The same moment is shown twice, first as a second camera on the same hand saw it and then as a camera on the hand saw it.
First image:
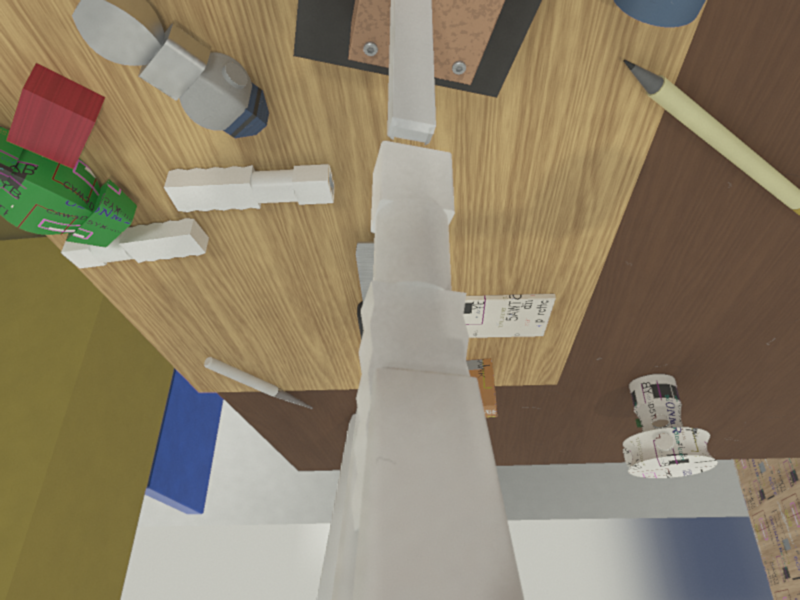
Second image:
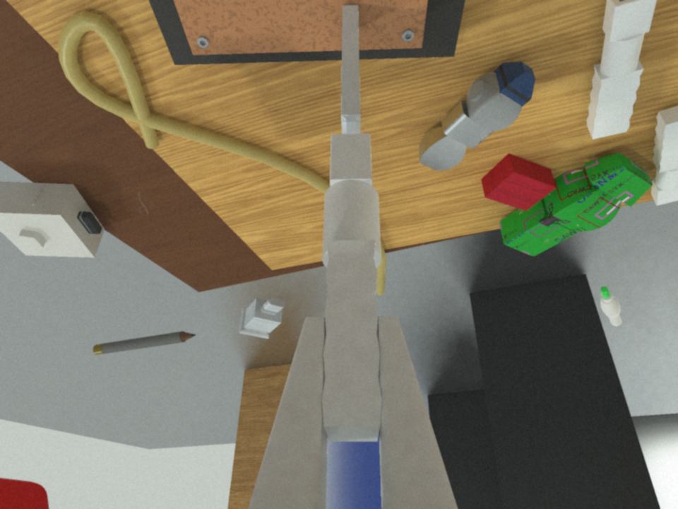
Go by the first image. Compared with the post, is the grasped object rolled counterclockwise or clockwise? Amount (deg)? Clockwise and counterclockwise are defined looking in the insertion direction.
0°
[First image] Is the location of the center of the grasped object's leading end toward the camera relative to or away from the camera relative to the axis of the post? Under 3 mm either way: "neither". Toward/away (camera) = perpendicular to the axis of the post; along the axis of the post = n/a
neither
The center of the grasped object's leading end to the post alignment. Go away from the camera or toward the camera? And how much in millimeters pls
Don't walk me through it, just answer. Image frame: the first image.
0 mm
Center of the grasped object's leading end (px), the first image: (411, 163)
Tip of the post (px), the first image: (411, 134)
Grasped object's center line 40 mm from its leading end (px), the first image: (412, 341)
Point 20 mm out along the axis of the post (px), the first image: (411, 209)
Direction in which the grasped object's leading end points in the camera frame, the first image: [0.01, -0.85, 0.52]
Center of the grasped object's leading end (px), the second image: (351, 153)
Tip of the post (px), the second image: (351, 131)
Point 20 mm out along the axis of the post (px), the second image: (351, 188)
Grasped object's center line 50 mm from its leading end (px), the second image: (352, 334)
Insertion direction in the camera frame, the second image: [0.01, -0.85, 0.52]
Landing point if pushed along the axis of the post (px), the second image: (351, 131)
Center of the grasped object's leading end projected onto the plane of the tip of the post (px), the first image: (411, 134)
